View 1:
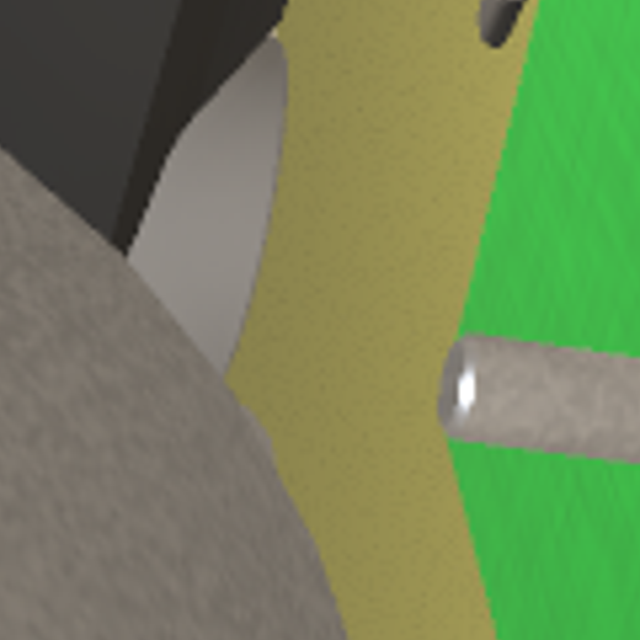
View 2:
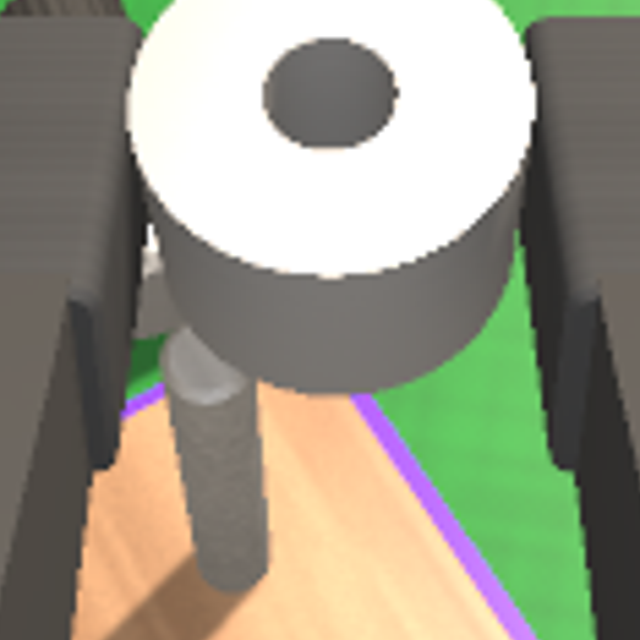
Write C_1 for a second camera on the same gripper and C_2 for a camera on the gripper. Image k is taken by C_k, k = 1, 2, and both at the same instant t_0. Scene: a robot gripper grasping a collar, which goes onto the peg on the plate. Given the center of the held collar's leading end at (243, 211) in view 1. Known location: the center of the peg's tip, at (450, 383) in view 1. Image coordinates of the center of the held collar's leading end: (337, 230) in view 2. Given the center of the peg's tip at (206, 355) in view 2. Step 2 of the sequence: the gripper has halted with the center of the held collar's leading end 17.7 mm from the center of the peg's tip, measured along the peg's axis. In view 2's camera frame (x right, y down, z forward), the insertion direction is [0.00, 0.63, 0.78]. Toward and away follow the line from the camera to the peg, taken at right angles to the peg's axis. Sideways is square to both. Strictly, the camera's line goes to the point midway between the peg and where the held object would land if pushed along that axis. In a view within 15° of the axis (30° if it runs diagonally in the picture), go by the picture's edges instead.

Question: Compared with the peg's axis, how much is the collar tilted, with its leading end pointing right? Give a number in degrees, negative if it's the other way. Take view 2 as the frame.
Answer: +2
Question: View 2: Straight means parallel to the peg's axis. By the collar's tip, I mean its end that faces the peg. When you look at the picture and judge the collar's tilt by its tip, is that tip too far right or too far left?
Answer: The tip is too far right.
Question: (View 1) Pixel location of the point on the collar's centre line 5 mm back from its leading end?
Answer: (169, 202)
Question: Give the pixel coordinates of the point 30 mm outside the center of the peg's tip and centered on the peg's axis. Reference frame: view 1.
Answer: (19, 322)
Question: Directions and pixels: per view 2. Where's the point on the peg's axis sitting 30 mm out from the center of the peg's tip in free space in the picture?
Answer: (176, 128)
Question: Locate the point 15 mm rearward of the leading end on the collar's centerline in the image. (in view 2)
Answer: (330, 105)
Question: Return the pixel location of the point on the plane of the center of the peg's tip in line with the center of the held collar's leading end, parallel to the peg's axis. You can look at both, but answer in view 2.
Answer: (337, 352)
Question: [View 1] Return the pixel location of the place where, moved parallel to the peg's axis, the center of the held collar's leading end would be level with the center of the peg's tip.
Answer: (487, 252)
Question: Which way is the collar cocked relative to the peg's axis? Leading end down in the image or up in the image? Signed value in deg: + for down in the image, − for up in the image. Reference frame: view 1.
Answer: -2
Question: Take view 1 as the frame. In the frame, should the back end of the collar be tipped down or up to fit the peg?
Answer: up
